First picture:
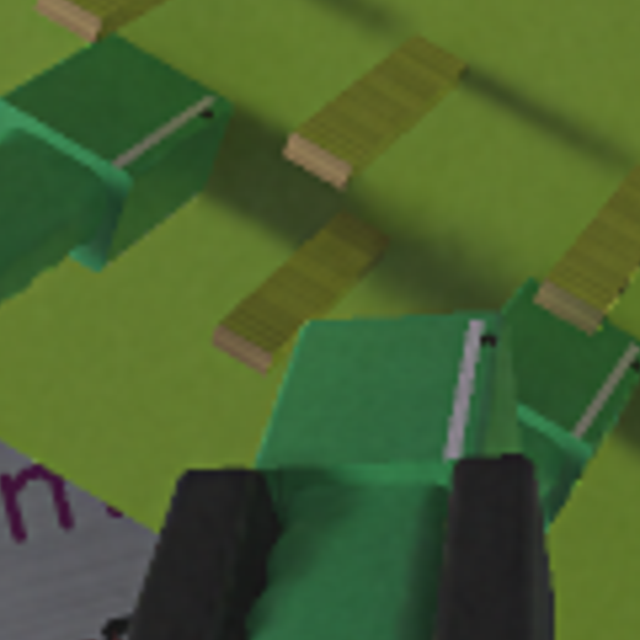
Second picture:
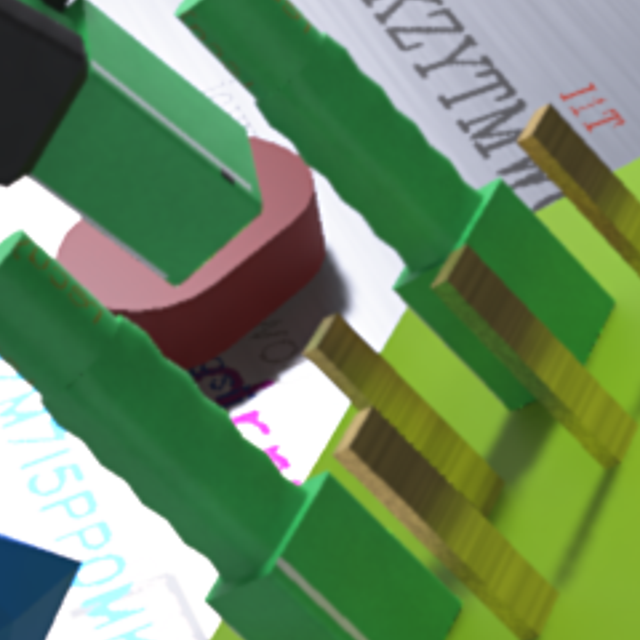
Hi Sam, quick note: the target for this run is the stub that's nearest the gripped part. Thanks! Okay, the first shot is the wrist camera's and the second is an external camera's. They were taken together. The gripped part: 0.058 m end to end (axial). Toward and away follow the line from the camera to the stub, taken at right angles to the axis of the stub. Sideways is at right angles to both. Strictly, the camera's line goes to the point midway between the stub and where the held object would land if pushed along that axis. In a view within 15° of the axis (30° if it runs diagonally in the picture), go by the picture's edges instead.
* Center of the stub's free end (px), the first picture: (568, 307)
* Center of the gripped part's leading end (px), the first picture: (412, 385)
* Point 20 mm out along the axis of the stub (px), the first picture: (481, 421)
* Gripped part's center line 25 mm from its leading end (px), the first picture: (366, 587)
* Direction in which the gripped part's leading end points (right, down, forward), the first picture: [0.03, -0.52, 0.85]
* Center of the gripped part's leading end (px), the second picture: (212, 207)
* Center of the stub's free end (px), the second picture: (352, 430)
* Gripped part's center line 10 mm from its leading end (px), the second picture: (129, 142)
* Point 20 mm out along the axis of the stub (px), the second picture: (199, 278)
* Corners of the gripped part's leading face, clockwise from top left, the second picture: (161, 203), (247, 125), (266, 211), (175, 292)
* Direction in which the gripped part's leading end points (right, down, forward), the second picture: [0.63, 0.53, 0.57]
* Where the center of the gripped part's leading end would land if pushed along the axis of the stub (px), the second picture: (388, 385)
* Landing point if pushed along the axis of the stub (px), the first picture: (523, 255)
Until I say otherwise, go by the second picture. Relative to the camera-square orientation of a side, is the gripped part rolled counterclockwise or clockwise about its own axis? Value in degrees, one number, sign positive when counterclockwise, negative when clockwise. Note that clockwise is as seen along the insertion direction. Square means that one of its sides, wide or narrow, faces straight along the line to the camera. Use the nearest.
-21
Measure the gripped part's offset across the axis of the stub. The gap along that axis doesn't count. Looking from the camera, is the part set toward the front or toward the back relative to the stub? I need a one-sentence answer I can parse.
It is set toward the back.
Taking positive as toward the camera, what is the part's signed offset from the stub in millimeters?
-1.8 mm
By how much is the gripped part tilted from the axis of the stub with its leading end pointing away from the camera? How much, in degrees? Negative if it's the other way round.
14
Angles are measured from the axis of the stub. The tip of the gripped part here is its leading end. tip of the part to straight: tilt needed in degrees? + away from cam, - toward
-14°
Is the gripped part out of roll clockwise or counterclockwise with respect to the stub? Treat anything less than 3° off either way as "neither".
Counterclockwise
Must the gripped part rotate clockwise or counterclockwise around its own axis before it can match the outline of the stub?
Clockwise
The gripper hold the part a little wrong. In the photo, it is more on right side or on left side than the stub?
Right side
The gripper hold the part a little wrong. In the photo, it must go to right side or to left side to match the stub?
Left side
